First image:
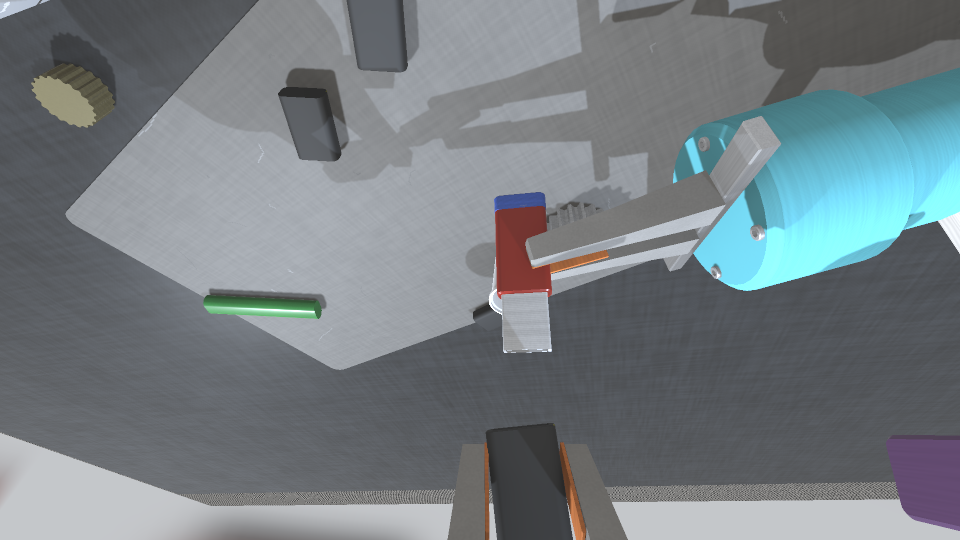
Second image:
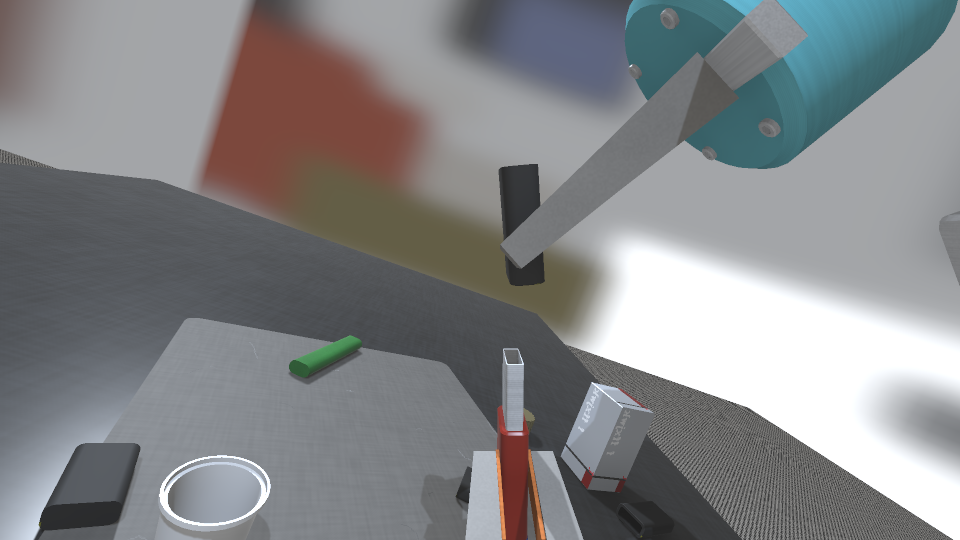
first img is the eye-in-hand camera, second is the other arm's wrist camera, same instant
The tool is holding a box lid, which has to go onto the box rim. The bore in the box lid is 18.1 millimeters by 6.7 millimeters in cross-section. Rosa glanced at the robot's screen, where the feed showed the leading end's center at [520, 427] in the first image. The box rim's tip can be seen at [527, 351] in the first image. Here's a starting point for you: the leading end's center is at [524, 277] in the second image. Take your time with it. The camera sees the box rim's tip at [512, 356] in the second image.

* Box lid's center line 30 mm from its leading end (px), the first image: [534, 535]
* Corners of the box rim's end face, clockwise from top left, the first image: [502, 350], [551, 348], [551, 351], [504, 353]
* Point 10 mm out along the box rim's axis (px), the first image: [528, 380]
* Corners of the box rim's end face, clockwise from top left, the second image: [502, 348], [518, 348], [524, 365], [506, 365]
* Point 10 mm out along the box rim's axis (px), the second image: [513, 325]
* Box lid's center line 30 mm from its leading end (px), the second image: [517, 182]
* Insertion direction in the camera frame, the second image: [0.00, 1.00, 0.10]
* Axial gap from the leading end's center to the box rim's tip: 24.8 mm
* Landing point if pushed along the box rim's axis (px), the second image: [523, 353]
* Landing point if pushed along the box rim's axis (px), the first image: [516, 349]
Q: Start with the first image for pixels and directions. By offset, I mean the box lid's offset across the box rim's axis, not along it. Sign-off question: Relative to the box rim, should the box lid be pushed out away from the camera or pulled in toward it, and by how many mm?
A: Out away from the camera, 3.6 mm
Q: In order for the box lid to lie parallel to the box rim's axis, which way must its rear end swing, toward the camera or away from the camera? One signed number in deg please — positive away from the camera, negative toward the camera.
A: -5
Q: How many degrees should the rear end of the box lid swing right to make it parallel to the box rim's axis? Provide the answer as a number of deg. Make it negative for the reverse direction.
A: -5
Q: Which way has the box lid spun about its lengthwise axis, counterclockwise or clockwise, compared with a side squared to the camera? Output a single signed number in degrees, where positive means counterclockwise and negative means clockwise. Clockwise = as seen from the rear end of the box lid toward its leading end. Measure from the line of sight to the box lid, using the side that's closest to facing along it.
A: 3
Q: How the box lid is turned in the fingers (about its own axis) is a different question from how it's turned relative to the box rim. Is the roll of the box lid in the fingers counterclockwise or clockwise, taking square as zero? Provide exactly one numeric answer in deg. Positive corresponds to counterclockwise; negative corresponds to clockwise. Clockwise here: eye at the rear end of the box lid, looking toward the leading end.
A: 7
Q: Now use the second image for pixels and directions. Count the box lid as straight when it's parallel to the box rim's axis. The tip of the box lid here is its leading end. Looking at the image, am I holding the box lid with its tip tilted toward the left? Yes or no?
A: No
